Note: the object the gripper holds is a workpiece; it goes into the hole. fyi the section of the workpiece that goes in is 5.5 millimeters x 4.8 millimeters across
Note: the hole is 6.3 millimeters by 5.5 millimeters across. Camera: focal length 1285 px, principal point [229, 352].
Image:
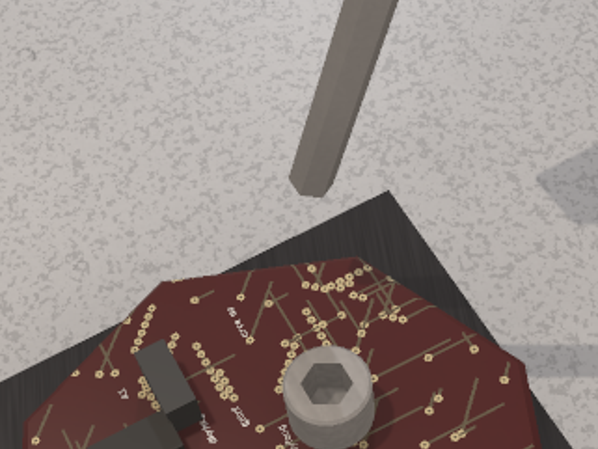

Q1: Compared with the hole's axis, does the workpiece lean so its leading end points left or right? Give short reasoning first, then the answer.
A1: Leading end at [310, 183]
20 mm back along its center line: [350, 63]
If it were straight, that would be at [294, 72]
The difference has a component of 56.5 px right
At about 9.41 px/mm, that's 56.5 / 9.41 = 6.0 mm
Its tail end leans asin(6.0 / 20) = 17° that way, so its leading end points left
So: Left

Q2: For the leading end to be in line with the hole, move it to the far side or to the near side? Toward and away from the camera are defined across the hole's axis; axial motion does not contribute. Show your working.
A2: Leading end at [310, 183], hole at [326, 383]
Gap along the axis ≈ 10.0 mm
Pushed straight in, it lands at [316, 229]
Its miss has a component of 153.5 px to the far side
Scale that way ≈ 7.0 px/mm
Offset = 153.5 / 7.0 = 21.9 mm
So: Near side

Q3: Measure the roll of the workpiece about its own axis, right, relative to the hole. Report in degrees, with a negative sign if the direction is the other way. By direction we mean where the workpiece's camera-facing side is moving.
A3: 3

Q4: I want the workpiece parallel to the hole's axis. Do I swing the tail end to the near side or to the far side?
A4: Near side
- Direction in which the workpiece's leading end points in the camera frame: [-0.16, 0.53, 0.83]
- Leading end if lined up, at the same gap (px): [320, 342]
